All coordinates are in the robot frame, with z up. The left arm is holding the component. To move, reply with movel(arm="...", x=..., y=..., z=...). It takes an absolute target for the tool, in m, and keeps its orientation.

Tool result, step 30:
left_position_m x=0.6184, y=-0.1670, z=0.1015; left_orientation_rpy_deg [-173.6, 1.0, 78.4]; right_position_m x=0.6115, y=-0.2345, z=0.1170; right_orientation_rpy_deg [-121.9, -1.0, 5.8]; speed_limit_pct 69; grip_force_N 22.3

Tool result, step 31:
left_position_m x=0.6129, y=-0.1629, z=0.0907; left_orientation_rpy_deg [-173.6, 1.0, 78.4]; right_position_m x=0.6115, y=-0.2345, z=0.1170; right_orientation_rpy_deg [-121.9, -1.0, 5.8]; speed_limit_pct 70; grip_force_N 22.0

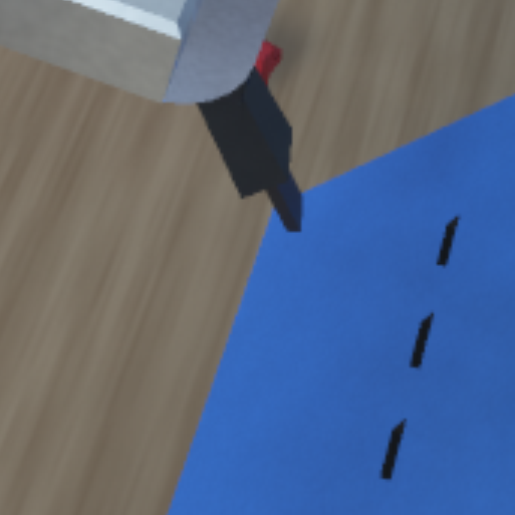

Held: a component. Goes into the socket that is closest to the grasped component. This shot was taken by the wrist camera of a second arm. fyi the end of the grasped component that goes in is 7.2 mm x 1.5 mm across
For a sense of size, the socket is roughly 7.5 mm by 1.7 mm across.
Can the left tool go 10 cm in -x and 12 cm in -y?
movel(arm="left", x=0.5129, y=-0.2829, z=0.0907)
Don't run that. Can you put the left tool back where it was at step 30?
movel(arm="left", x=0.6184, y=-0.1670, z=0.1015)
